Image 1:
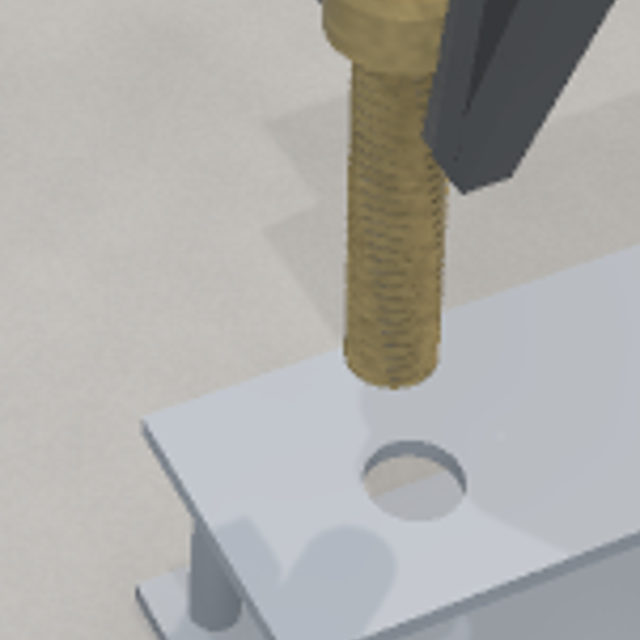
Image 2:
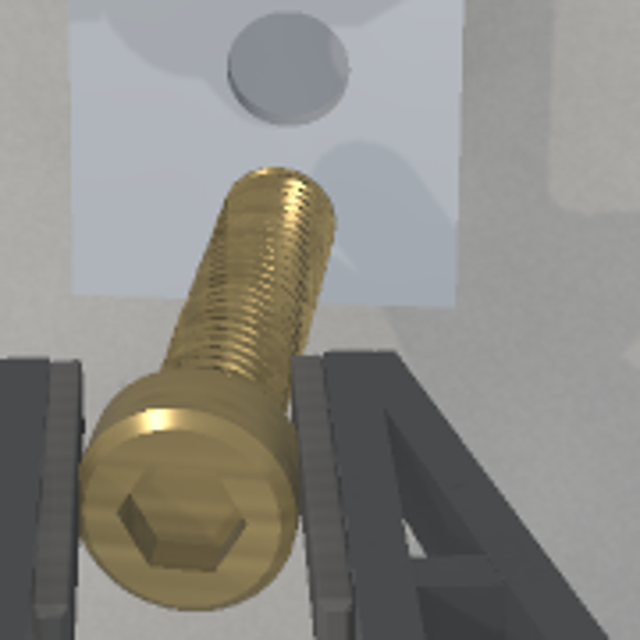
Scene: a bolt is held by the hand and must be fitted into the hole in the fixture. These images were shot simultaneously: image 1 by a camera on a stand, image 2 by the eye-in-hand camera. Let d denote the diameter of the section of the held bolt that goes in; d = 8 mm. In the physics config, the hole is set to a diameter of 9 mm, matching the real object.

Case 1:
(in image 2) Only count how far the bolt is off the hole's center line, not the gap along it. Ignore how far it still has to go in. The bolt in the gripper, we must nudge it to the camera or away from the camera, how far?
To the camera, 4 mm.

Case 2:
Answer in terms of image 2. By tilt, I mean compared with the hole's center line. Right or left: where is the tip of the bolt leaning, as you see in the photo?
right

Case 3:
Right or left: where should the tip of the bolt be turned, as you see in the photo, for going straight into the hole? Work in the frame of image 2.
left
